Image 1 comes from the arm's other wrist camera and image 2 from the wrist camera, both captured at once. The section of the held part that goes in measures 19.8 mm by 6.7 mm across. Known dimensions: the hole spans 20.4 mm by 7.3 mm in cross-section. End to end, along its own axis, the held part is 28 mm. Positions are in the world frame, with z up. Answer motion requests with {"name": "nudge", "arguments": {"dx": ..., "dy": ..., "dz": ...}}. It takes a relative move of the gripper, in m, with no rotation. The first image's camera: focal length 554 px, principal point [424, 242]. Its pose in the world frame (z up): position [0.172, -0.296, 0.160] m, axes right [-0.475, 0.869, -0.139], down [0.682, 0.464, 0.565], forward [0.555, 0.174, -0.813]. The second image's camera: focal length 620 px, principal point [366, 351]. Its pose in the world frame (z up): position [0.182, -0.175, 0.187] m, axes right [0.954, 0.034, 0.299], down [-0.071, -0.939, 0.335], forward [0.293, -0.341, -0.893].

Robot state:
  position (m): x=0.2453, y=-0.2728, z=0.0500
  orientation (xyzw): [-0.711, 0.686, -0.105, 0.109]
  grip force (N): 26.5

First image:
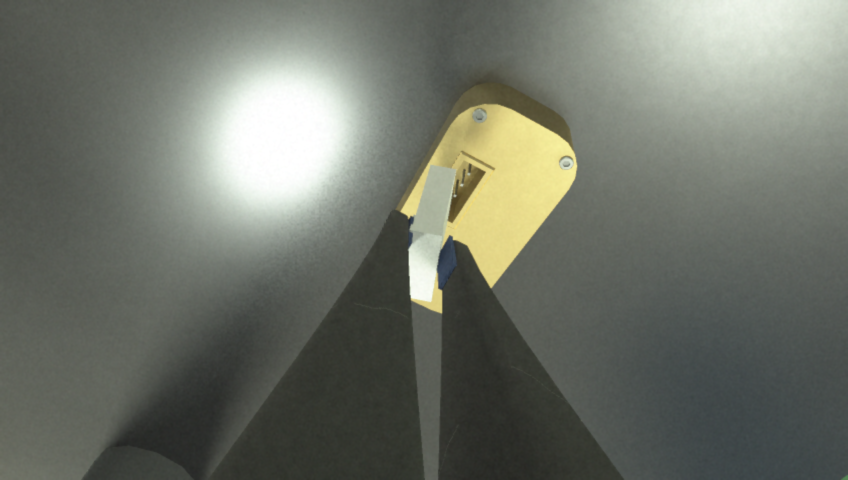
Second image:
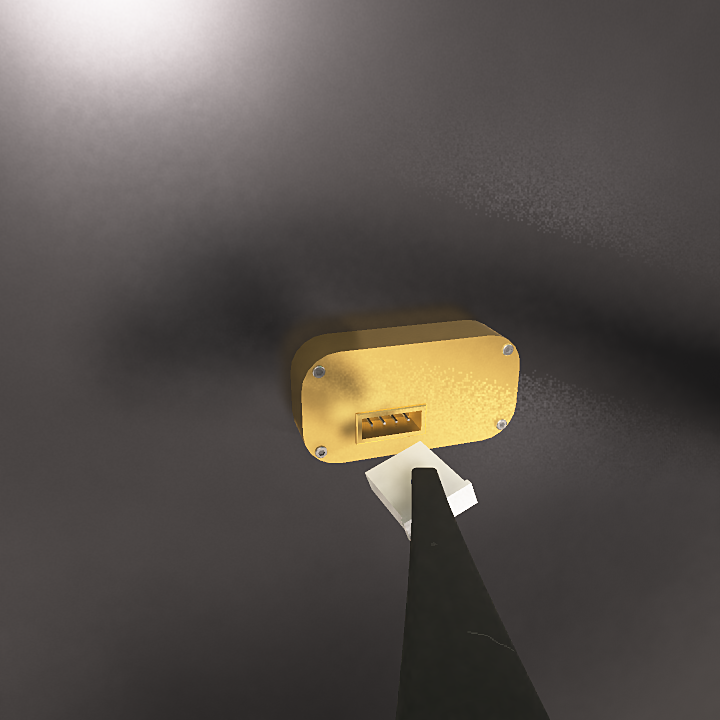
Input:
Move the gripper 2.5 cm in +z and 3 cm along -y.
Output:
{"name": "nudge", "arguments": {"dx": 0.0000, "dy": -0.0300, "dz": 0.0250}}
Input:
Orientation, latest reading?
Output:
[-0.711, 0.686, -0.105, 0.109]
